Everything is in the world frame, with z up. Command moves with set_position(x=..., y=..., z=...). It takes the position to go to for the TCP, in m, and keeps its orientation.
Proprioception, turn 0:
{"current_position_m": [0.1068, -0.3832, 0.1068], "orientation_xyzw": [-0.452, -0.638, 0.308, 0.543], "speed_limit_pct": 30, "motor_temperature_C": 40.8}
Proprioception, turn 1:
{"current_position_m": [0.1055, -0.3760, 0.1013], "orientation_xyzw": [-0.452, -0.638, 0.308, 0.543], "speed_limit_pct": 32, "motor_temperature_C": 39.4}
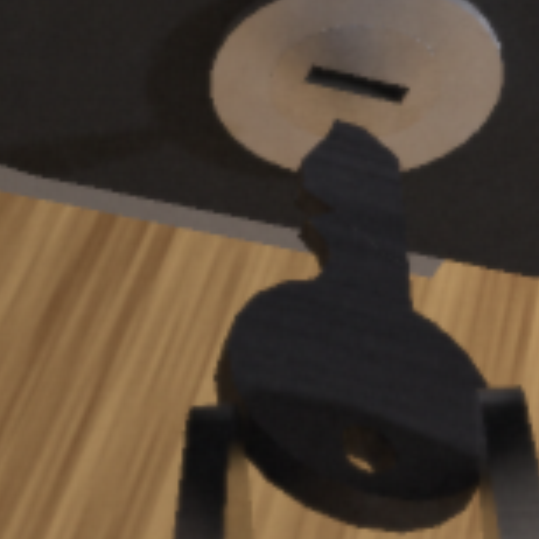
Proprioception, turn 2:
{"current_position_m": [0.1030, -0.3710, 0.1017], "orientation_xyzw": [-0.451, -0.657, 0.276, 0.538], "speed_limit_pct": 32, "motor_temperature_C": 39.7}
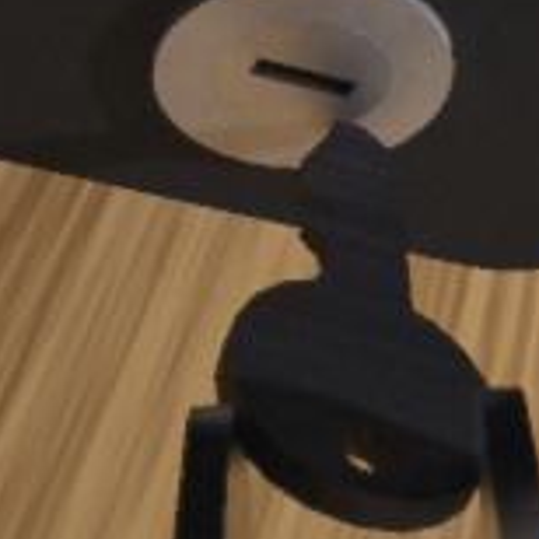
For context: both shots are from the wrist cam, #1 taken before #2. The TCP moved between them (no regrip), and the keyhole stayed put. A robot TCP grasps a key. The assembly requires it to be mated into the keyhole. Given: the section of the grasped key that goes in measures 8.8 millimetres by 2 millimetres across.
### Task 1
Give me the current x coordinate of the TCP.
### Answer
0.1030
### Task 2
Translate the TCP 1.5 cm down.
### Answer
set_position(x=0.1030, y=-0.3710, z=0.0867)
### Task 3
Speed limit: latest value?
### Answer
32%
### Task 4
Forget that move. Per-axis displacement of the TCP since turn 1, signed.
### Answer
[-0.0025, 0.0050, 0.0004]
